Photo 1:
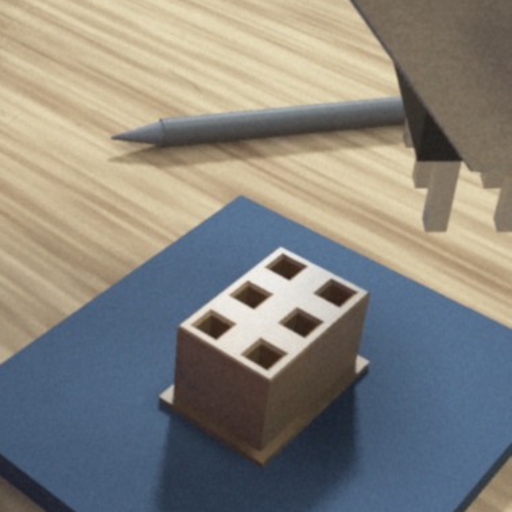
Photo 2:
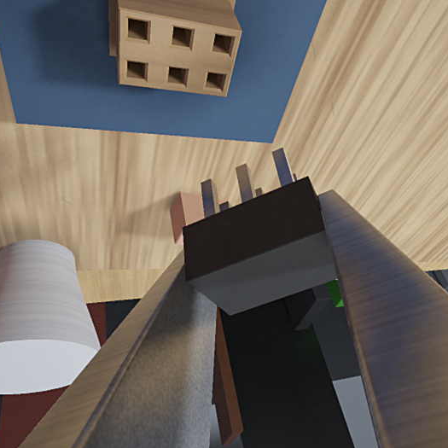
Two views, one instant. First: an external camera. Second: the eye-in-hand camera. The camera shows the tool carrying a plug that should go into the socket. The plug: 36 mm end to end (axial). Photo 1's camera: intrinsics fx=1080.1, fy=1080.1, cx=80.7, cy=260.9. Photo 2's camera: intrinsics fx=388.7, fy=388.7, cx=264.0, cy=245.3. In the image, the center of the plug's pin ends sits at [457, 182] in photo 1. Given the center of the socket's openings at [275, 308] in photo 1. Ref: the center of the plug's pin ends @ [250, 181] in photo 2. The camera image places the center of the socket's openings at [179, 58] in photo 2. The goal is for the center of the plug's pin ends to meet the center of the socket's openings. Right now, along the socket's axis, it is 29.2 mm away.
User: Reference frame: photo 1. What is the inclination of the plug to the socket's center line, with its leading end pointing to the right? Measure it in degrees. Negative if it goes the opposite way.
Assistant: 1.9
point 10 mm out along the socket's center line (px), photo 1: [281, 269]
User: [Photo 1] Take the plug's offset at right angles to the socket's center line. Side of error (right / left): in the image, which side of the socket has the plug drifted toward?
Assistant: Right
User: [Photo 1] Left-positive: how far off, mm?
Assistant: -28.1 mm
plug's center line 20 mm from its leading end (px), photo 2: [261, 230]
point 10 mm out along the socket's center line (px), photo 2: [183, 77]
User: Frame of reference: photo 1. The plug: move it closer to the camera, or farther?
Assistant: Closer
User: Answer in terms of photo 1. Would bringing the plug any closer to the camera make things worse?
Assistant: No
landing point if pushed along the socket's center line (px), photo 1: [426, 303]
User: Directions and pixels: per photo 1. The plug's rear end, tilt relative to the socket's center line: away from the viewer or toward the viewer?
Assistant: toward
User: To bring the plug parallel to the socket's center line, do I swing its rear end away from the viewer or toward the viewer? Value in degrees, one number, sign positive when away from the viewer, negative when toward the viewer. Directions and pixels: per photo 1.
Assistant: 4.1
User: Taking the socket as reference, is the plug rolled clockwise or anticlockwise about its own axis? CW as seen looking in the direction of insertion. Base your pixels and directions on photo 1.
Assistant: anticlockwise
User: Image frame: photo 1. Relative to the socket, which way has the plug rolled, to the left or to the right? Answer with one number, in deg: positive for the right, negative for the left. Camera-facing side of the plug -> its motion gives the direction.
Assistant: 38.9
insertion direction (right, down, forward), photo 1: [0.01, 0.77, 0.63]
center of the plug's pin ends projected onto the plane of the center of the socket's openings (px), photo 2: [232, 123]
